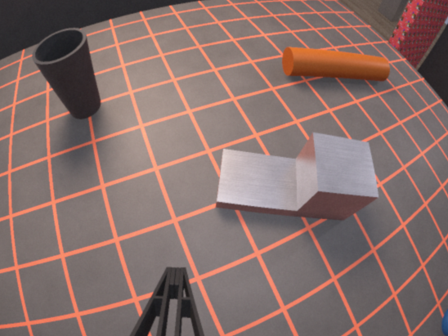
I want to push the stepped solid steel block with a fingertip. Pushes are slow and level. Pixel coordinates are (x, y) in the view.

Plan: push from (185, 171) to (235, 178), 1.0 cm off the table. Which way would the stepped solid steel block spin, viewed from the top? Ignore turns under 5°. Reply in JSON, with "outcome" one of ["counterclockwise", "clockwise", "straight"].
{"outcome": "straight"}
